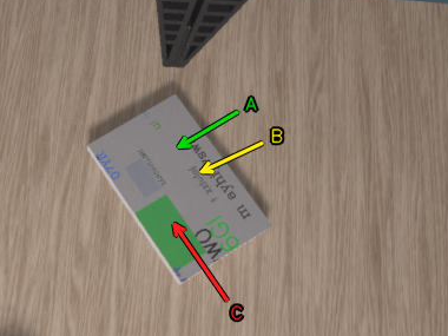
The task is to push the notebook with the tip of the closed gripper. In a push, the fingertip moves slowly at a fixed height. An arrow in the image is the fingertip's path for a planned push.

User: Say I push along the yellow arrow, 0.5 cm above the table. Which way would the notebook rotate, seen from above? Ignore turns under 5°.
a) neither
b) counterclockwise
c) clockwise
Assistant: a

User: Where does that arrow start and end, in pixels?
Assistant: From [261, 143] to [202, 171]
